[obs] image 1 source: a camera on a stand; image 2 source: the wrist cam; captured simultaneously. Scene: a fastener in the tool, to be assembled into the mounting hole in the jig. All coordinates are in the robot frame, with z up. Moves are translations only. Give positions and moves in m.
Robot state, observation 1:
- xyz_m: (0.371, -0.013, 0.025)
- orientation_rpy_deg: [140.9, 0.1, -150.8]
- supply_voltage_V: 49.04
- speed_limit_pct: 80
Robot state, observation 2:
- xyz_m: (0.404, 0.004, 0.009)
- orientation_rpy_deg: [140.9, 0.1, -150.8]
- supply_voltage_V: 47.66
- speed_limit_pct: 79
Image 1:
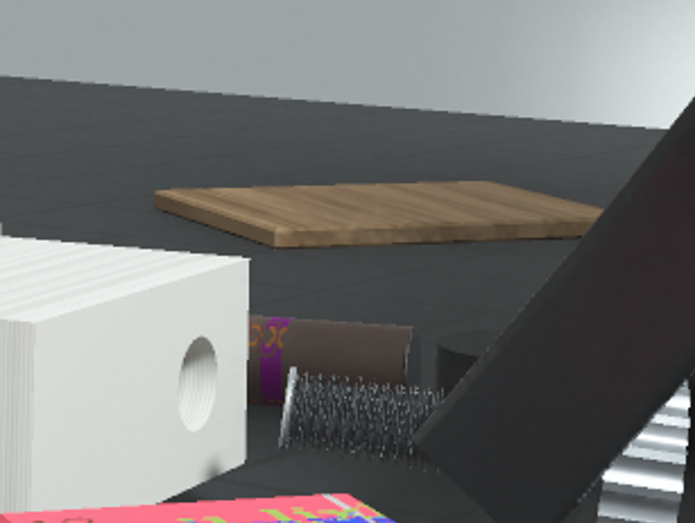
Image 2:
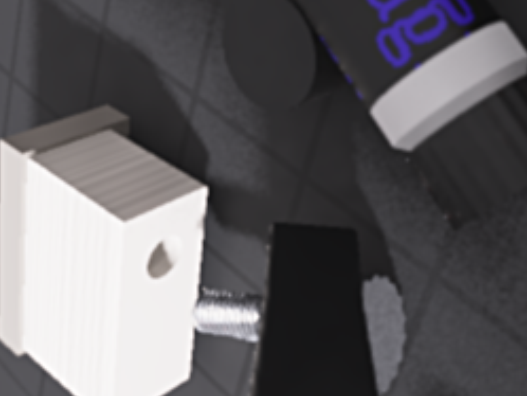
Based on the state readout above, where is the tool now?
(0.404, 0.004, 0.009)
